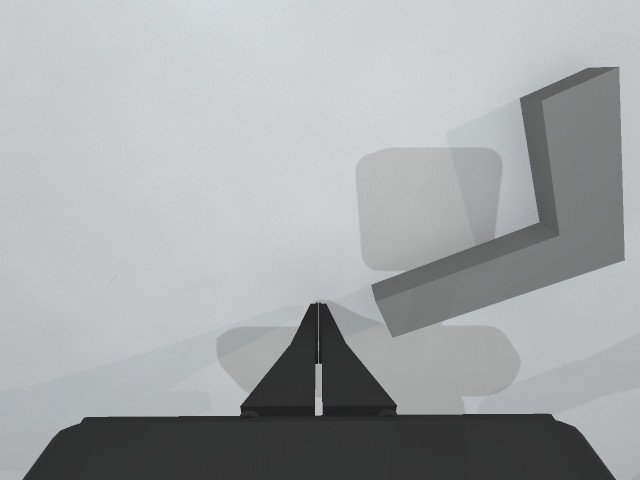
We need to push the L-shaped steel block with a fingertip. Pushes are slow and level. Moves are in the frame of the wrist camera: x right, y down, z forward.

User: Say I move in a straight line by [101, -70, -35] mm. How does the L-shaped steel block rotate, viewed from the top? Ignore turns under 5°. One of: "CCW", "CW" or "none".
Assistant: CW
